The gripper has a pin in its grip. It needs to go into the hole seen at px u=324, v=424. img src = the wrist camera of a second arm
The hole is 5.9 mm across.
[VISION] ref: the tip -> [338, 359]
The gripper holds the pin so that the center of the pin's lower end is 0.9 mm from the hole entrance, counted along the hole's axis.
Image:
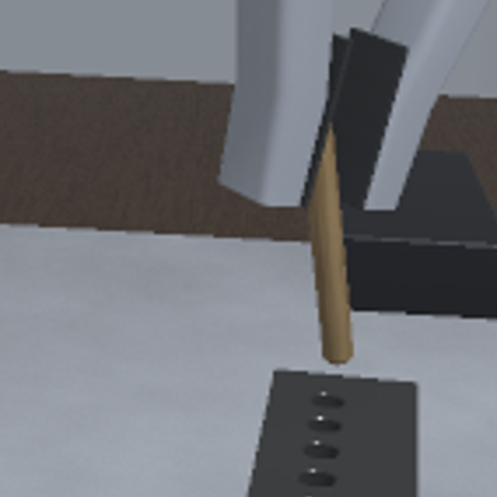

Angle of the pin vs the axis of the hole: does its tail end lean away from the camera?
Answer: no
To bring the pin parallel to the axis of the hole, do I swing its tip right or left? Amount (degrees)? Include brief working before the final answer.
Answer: Tip at [338, 359]
30 mm back along its center line: [323, 203]
If it were straight, that would be at [355, 195]
The difference has a component of 31.1 px left
At about 5.95 px/mm, that's 31.1 / 5.95 = 5.2 mm
Its tail end leans asin(5.2 / 30) = 10° that way, so its tip points right
Final answer: left, 10°
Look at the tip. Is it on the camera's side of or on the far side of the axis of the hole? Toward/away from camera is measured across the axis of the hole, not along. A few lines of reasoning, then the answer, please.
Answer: Tip at [338, 359], hole at [324, 424]
Gap along the axis ≈ 0.9 mm
Pushed straight in, it lands at [338, 364]
Its miss has a component of 60.9 px away from the camera
Scale that way ≈ 2.21 px/mm
Offset = 60.9 / 2.21 = 27.6 mm
Final answer: far side
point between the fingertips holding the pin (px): [308, 196]
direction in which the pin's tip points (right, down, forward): [0.15, 0.86, 0.48]
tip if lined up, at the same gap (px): [324, 419]
